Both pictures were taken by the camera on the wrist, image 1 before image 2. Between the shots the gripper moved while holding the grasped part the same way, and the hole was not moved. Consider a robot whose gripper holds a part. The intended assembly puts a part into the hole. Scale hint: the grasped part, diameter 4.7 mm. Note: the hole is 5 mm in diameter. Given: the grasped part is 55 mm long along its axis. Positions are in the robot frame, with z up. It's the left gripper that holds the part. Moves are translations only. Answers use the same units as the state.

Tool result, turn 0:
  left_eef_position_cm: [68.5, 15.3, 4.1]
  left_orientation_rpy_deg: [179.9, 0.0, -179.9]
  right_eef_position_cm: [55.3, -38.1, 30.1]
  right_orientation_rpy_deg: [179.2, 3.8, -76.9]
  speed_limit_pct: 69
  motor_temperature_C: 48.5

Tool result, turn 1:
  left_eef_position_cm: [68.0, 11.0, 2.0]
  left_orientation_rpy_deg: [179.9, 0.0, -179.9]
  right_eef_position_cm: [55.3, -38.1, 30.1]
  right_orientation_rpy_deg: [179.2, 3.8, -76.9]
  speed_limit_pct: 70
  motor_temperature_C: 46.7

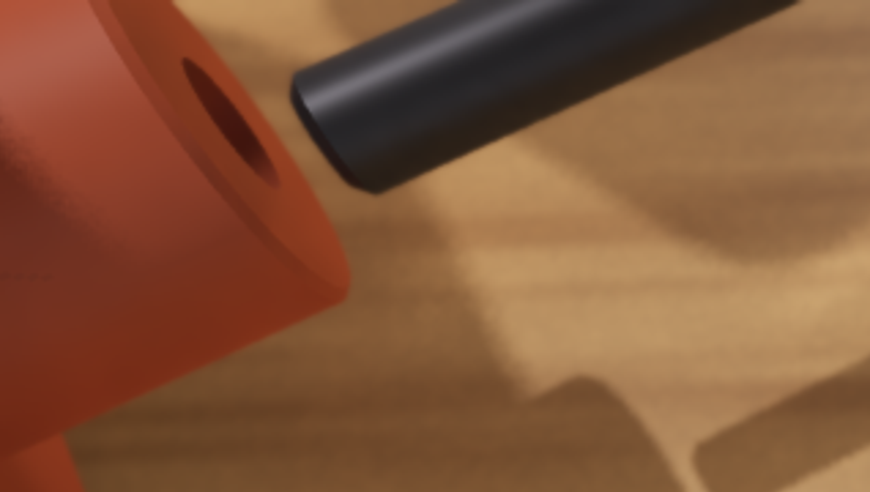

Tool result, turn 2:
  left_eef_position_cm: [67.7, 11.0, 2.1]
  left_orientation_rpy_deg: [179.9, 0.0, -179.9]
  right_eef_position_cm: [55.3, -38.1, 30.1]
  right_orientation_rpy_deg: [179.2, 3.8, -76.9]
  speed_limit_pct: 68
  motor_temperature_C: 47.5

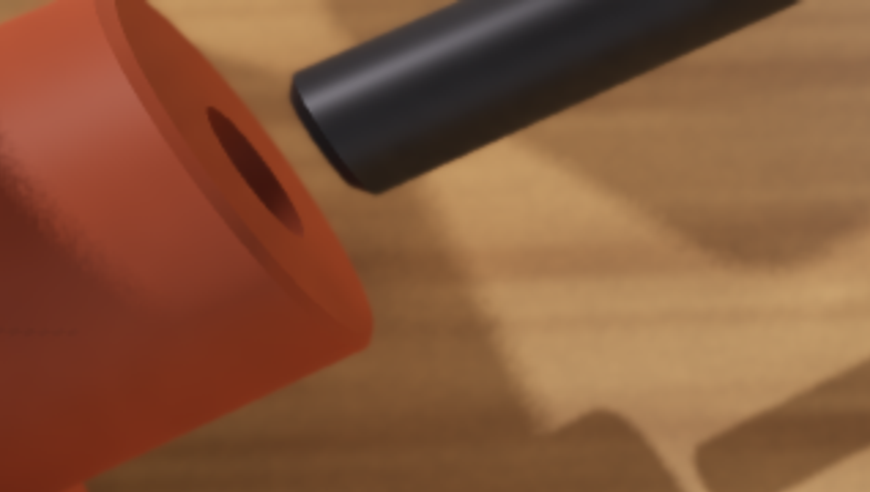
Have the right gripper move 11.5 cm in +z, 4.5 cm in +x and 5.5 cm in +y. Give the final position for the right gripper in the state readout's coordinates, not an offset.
[59.8, -32.6, 41.6]
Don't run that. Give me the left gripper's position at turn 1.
[68.0, 11.0, 2.0]
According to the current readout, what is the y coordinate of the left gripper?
11.0
